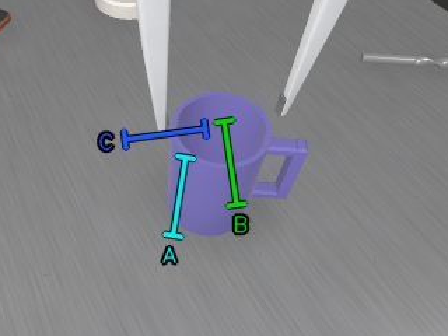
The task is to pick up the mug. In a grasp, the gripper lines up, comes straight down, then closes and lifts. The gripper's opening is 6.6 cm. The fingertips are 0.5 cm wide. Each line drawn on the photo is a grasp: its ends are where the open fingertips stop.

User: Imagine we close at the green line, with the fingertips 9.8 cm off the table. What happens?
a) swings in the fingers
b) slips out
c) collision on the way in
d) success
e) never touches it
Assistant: e
